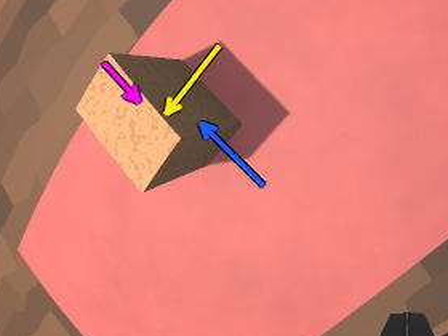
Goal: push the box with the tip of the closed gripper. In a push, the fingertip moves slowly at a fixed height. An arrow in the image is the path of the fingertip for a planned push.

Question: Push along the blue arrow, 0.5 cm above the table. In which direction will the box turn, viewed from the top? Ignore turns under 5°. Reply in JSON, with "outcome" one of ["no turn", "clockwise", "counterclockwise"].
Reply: {"outcome": "no turn"}
